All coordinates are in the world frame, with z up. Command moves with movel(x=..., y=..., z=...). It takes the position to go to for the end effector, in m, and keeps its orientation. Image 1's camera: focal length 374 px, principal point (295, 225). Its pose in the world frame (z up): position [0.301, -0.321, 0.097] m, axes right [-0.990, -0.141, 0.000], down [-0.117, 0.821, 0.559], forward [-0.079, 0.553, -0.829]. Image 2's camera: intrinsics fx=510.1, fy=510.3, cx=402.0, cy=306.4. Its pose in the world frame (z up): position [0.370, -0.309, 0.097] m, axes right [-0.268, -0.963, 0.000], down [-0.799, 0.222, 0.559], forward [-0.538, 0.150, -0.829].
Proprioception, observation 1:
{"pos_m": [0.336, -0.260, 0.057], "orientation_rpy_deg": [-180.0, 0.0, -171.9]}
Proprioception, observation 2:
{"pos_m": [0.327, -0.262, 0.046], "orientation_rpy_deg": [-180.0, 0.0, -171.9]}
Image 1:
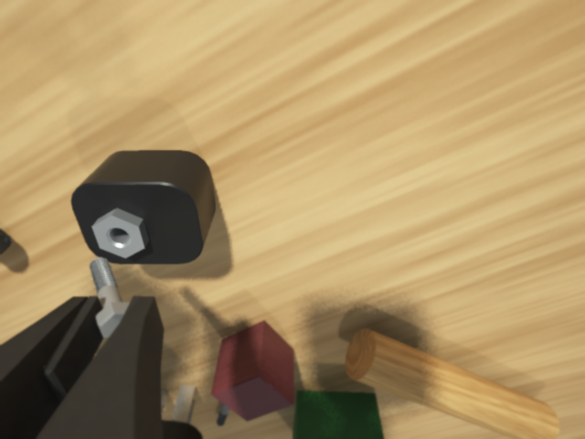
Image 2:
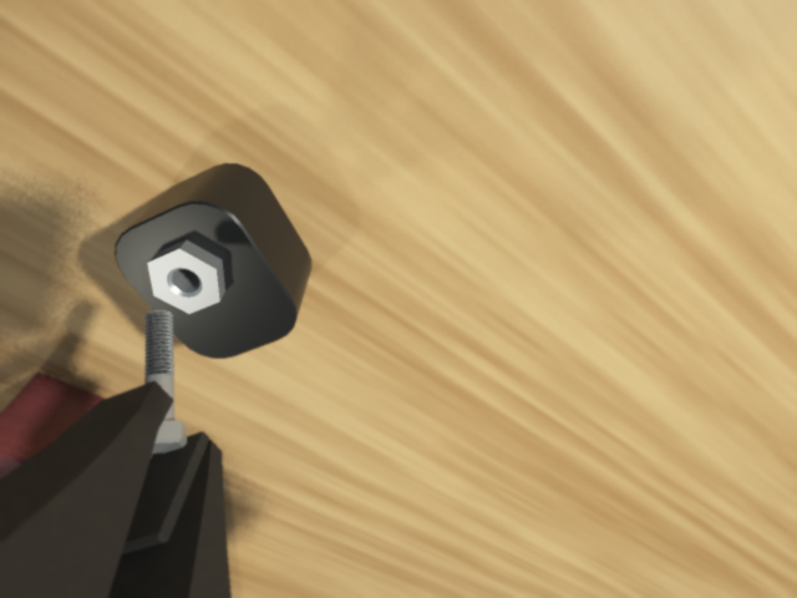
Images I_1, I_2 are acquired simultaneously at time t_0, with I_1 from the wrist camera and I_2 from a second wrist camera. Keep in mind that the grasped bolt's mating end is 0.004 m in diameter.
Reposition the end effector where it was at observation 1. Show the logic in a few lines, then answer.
Now at [0.327, -0.262, 0.046]
Move by [0.009, 0.002, 0.011]
x: 0.327 + 0.009 = 0.336
y: -0.262 + 0.002 = -0.260
z: 0.046 + 0.011 = 0.057
=> movel(x=0.336, y=-0.260, z=0.057)
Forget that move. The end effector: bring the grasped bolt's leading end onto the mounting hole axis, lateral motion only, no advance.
movel(x=0.327, y=-0.262, z=0.046)
